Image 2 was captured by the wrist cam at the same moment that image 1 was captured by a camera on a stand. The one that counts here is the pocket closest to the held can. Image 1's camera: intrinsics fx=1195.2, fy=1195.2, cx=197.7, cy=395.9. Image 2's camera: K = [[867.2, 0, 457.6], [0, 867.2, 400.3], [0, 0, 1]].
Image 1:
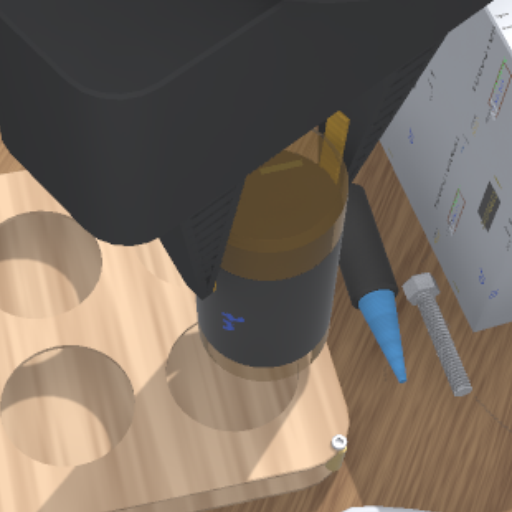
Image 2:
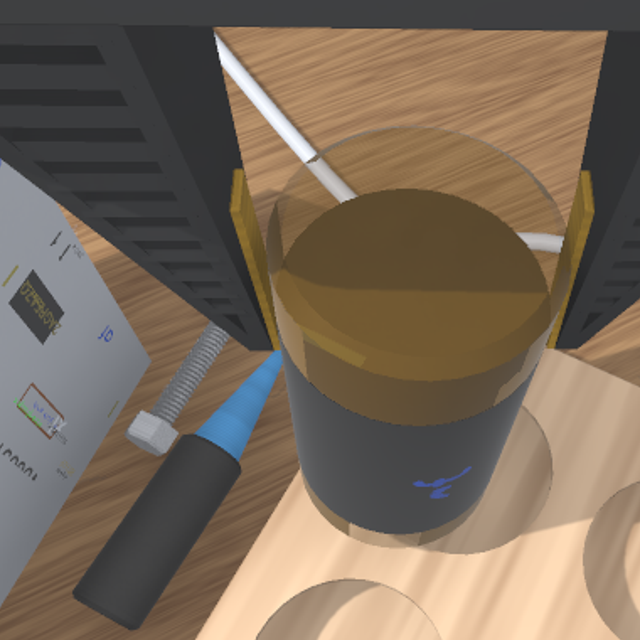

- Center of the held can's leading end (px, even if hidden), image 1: (263,325)
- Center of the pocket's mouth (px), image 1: (232,371)
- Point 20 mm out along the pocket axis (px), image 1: (235,337)
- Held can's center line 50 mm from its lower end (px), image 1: (266,232)
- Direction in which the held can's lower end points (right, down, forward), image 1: [0.04, 0.40, 0.92]
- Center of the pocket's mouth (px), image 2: (461,464)
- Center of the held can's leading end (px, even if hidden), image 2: (396,458)
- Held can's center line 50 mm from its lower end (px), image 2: (411,332)
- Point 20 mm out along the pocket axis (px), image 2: (465,425)
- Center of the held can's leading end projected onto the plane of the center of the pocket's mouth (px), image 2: (397,474)
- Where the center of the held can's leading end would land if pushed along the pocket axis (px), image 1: (261,340)
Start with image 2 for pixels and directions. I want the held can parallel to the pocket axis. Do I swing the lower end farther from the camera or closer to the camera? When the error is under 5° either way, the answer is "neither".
neither
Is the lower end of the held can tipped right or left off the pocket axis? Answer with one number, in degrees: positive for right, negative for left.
-4
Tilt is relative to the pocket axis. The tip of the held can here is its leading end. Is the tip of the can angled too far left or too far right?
Too far left
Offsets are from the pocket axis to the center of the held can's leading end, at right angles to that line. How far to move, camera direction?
2.6 mm away from the camera.
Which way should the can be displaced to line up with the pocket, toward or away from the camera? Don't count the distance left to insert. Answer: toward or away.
away
